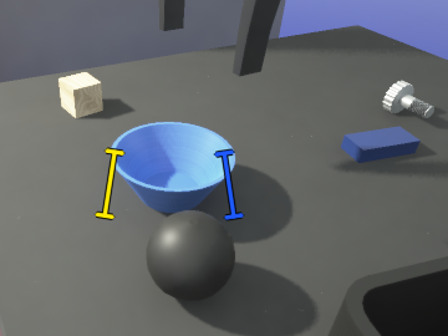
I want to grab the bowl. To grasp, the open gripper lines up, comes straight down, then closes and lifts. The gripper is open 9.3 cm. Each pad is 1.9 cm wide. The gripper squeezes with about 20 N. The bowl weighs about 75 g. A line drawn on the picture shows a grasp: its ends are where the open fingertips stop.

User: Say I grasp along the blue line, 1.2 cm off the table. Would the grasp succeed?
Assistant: No.
